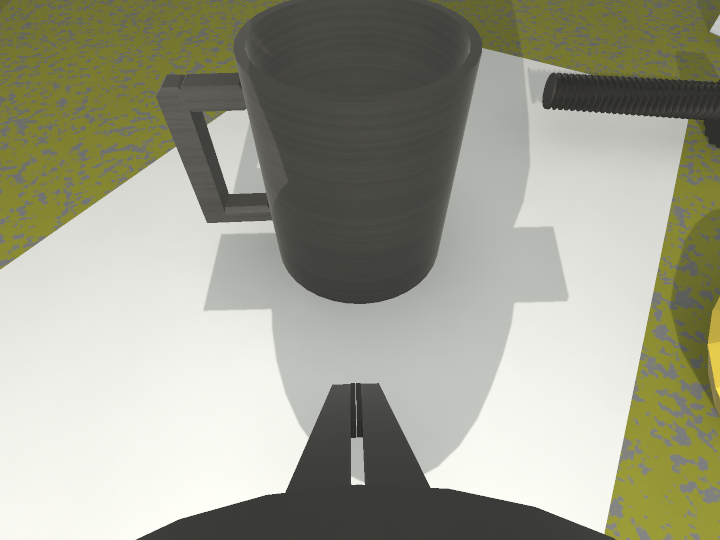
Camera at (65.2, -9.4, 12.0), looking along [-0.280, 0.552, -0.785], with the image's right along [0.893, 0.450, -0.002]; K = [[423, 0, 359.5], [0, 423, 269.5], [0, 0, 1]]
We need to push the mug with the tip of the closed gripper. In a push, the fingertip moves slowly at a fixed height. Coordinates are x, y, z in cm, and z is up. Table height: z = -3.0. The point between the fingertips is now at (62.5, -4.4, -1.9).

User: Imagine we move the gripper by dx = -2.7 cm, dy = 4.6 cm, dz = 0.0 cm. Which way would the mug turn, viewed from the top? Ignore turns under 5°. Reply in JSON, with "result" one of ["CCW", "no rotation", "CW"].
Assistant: {"result": "no rotation"}

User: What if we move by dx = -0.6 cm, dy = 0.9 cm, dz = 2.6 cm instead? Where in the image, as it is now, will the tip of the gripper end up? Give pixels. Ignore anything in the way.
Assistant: (351, 322)

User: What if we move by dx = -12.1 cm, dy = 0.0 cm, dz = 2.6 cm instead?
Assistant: (67, 223)

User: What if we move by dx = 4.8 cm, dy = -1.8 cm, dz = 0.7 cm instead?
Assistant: (481, 513)

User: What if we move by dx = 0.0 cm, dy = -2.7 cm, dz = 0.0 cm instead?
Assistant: (315, 466)

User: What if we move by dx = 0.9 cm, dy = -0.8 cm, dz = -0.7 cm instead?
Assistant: (370, 429)

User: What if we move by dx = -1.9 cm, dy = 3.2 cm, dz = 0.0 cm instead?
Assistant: (351, 300)
